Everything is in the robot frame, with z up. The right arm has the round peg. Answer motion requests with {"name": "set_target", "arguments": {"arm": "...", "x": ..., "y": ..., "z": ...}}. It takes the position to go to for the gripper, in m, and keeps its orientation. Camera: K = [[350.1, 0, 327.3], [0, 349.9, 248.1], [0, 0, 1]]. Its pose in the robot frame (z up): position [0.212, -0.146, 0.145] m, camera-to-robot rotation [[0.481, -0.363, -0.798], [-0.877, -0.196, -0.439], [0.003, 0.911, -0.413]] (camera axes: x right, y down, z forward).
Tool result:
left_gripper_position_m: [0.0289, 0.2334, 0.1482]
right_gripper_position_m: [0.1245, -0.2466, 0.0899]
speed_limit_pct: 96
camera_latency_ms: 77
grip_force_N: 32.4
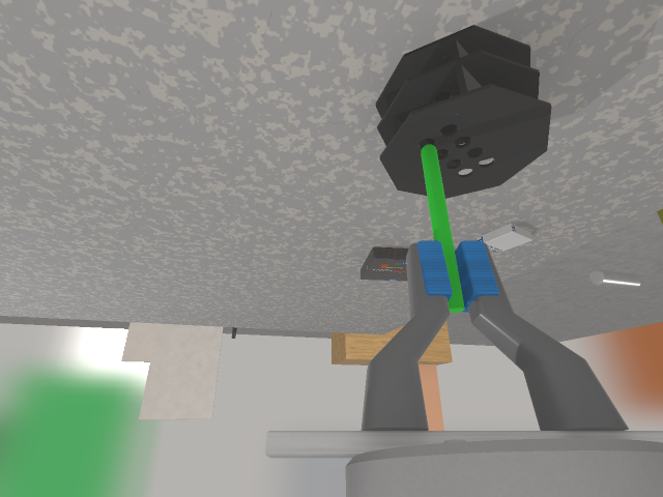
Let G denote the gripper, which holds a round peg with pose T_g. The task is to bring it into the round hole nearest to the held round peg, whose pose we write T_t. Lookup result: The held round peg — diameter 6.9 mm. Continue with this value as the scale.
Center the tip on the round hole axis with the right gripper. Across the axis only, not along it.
{"name": "set_target", "arguments": {"arm": "right", "x": 0.1245, "y": -0.2464, "z": 0.0899}}
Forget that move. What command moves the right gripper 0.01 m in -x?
{"name": "set_target", "arguments": {"arm": "right", "x": 0.1145, "y": -0.2466, "z": 0.0899}}
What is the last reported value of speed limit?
96%
